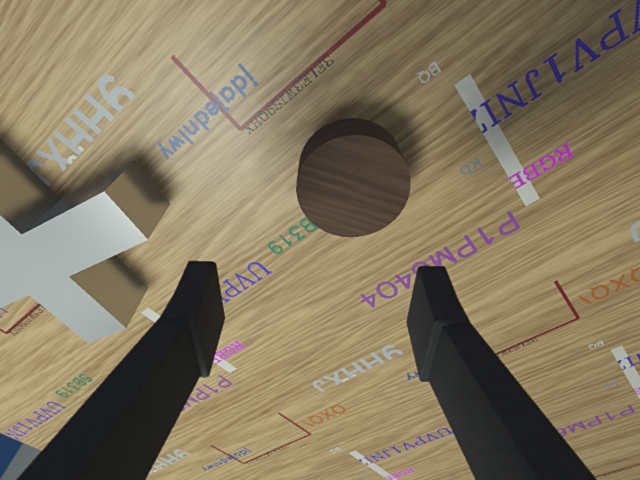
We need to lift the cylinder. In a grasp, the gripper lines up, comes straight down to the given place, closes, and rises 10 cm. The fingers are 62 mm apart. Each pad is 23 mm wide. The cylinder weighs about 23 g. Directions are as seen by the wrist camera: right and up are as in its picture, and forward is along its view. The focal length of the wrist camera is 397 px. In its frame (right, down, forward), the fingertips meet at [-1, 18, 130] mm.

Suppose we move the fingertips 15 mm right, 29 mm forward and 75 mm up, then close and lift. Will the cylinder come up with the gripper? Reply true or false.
false

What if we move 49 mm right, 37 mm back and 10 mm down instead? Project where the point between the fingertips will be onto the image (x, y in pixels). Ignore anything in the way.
[523, 356]

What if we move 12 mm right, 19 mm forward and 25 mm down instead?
[349, 354]
